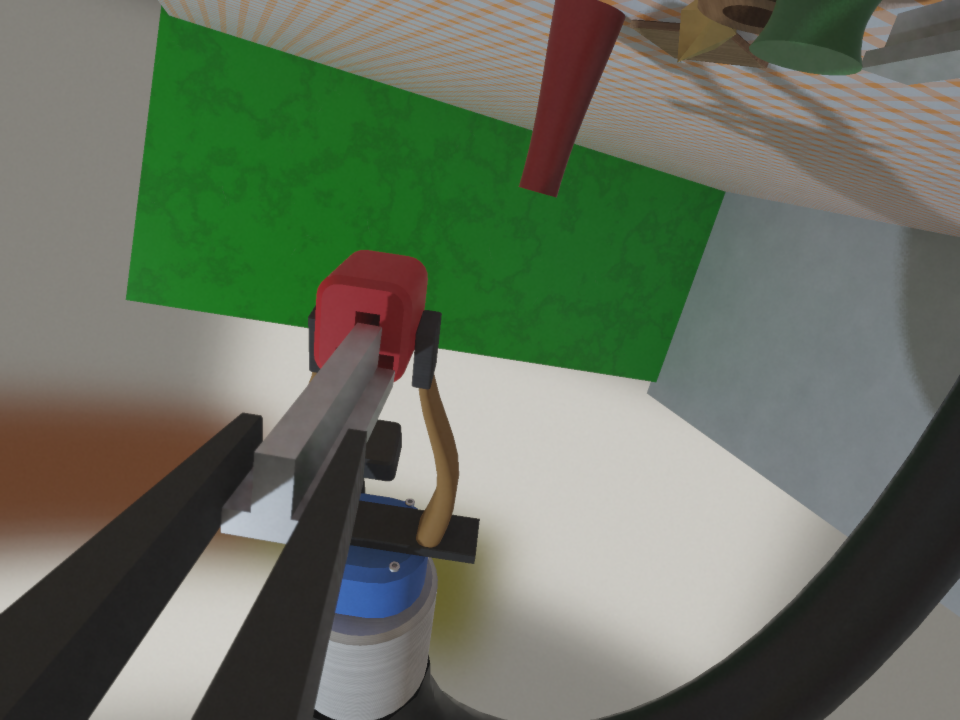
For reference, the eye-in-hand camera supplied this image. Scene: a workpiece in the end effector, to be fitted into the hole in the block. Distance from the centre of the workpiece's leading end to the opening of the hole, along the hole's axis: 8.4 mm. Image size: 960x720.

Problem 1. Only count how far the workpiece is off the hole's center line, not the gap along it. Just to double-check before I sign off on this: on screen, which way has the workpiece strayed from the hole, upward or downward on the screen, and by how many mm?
Downward, 1.3 mm

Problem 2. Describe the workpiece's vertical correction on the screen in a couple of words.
Move it up

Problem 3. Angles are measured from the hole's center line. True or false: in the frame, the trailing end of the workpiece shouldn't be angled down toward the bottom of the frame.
False

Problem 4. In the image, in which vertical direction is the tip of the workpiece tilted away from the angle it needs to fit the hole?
Down

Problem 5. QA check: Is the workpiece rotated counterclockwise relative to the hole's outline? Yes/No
No

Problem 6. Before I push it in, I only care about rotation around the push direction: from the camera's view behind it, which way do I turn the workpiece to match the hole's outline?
Counterclockwise

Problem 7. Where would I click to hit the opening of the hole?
(365, 341)

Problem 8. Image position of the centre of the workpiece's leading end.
(366, 353)

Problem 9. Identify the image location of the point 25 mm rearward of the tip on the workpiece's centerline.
(348, 381)

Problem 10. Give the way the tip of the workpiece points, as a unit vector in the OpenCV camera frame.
[0.05, -0.34, 0.94]

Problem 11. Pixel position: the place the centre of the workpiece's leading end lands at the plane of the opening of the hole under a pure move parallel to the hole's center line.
(371, 344)

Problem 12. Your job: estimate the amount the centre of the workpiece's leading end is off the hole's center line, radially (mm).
2.4 mm
